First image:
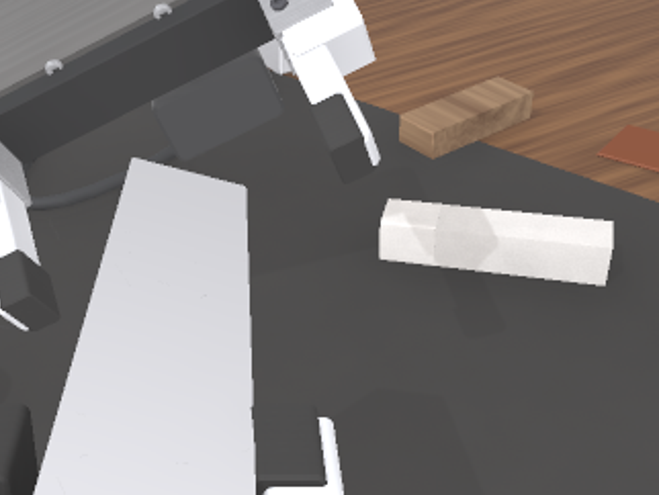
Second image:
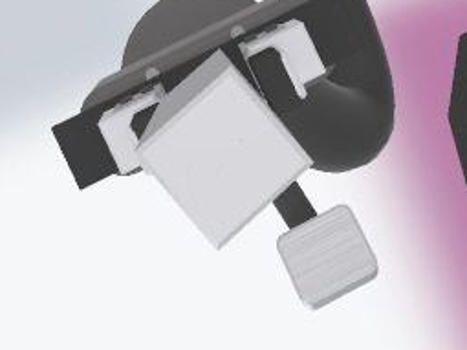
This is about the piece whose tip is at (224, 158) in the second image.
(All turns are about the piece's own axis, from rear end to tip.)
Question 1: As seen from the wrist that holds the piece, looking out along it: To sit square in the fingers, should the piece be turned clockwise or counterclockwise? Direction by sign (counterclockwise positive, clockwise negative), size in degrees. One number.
+15

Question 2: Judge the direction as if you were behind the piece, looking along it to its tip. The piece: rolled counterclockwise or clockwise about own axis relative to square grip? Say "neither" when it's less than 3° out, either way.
clockwise

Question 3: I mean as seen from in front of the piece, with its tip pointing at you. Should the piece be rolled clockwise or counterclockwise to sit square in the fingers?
clockwise
